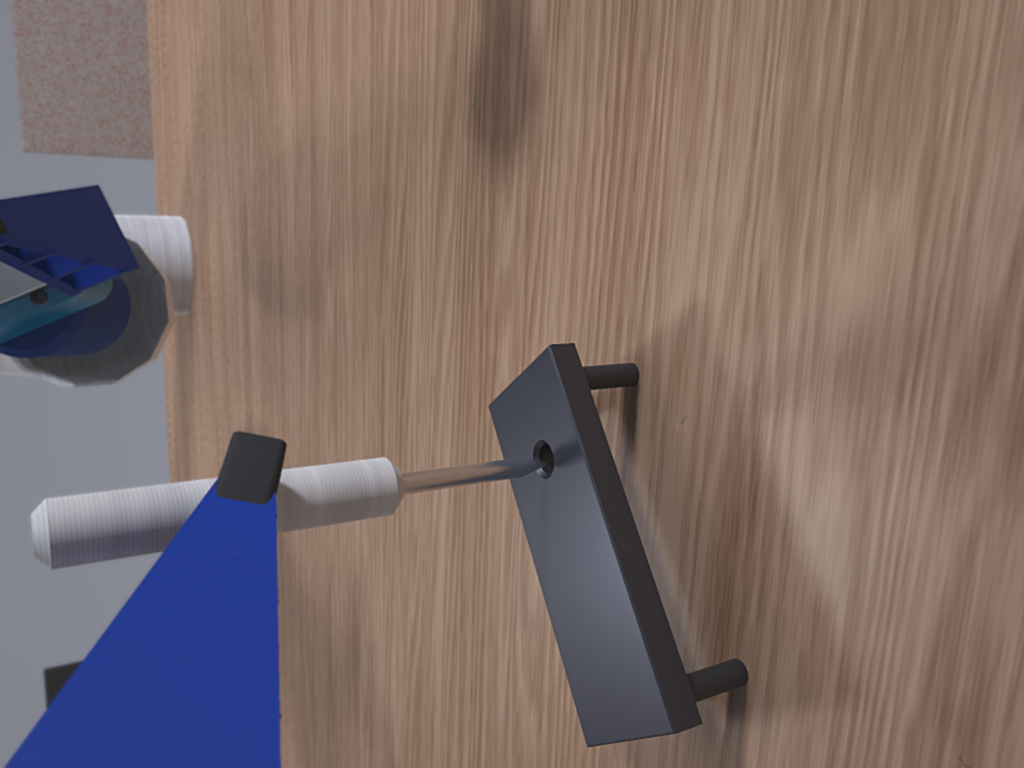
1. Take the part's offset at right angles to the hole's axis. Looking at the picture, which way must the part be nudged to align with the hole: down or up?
Up

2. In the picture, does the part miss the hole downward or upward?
It misses downward in the picture.

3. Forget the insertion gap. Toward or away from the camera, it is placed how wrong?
Too much toward the camera

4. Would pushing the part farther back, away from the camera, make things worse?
No
